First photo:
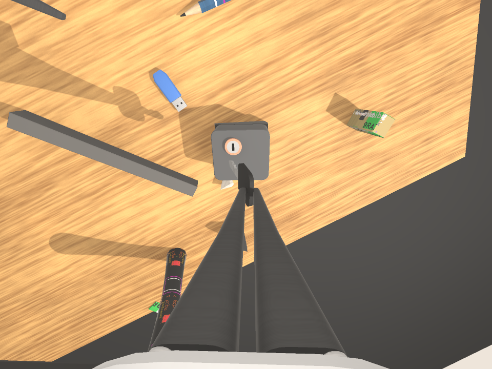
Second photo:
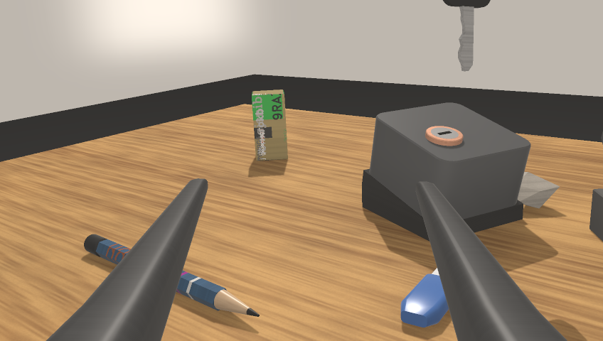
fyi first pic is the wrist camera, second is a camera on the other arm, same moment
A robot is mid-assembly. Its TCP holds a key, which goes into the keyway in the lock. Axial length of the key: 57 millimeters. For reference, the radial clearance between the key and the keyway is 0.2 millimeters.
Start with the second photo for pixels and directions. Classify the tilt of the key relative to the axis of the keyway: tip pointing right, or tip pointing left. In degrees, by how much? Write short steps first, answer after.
Tip at [465, 71]
30 mm back along its center line: [466, 5]
If it were straight, that would be at [477, 6]
The difference has a component of 10.9 px left
At about 2.26 px/mm, that's 10.9 / 2.26 = 4.8 mm
Its tail end leans asin(4.8 / 30) = 9° that way, so its tip points right
Final answer: right, 9°
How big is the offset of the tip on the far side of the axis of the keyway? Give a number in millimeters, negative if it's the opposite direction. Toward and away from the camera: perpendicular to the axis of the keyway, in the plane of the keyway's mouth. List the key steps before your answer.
The second photo: tip at [465, 71], keyway at [444, 133]
The first photo: tip at [230, 161], keyway at [233, 147]
Let g be the gap along the axis, d the offset away from the second photo's camera, and s the offset to the right in the second photo
s ≈ 4.2 mm
In the second photo it looks 30.1 mm out along the axis: 0.92 g + 0.39 d = 30.1
In the first photo it looks 0.9 mm across the axis (right is positive): 0.9 d - 0.43 s = 0.9
Solving: g = 31.4 mm, d = 3.0 mm
Final answer: 3.0
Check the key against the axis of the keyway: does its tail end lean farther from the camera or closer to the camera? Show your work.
If it were straight, the key would be seen about 73° from end-on
It's seen about 92° from end-on
Its tail end leans 92 - 73 = 19° farther from the camera, so its tip points closer to the camera
Final answer: farther
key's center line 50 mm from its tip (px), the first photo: [248, 188]
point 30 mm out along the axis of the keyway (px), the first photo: [230, 155]
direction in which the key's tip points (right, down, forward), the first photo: [-0.33, -0.49, 0.80]
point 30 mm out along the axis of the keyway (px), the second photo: [455, 74]
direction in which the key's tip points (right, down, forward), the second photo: [0.01, 0.99, 0.11]
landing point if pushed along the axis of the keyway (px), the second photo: [453, 132]
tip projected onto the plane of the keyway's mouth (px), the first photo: [232, 151]
